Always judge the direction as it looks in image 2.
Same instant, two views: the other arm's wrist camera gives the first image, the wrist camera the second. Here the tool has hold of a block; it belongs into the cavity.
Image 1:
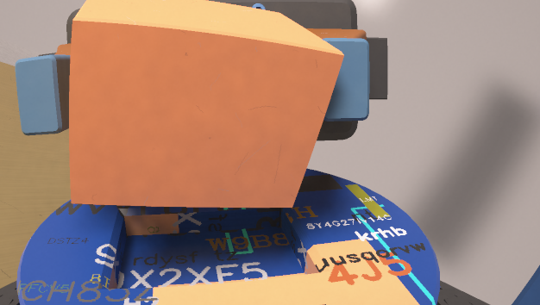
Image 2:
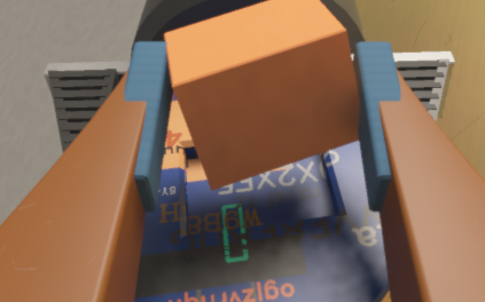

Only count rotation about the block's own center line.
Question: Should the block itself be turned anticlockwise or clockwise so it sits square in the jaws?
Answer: clockwise
